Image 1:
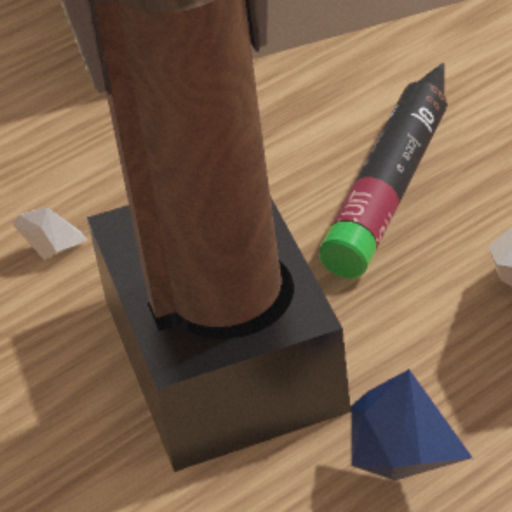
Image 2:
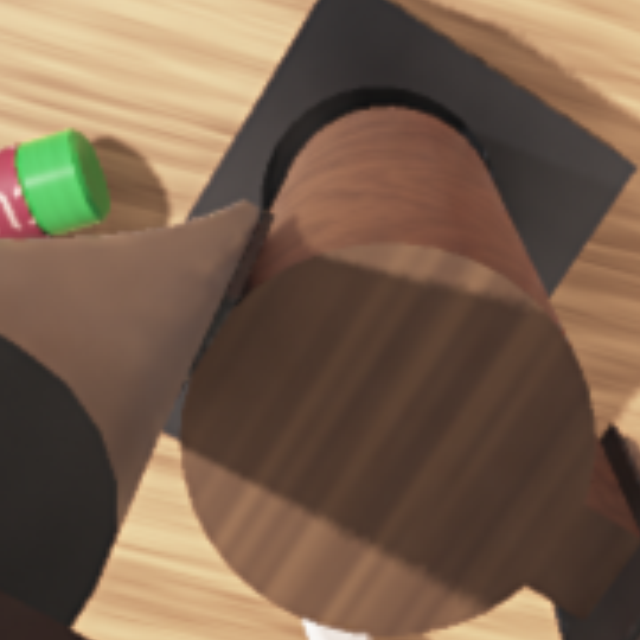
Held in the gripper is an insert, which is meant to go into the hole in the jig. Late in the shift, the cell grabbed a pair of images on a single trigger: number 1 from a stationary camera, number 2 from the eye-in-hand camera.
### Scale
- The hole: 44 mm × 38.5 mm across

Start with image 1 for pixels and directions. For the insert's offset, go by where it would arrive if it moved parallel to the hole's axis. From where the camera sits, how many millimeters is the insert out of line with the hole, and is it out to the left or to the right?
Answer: 2 mm, to the left
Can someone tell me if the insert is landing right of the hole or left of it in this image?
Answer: It's landing left of it.
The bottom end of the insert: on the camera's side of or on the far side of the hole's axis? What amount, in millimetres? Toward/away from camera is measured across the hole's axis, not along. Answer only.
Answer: 0 mm
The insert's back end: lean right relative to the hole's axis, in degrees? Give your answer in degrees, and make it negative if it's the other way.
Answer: 0.0
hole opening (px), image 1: (231, 292)
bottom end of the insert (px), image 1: (224, 284)
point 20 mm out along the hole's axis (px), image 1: (223, 244)
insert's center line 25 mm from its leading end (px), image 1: (214, 223)
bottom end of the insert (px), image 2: (389, 217)
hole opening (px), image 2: (380, 207)
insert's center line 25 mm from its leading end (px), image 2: (389, 246)
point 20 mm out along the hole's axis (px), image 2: (379, 229)
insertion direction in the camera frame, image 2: [-0.05, -0.29, 0.96]
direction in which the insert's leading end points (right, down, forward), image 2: [-0.05, -0.29, 0.96]
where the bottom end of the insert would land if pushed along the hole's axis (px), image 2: (389, 212)
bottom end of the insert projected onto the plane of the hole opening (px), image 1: (225, 294)
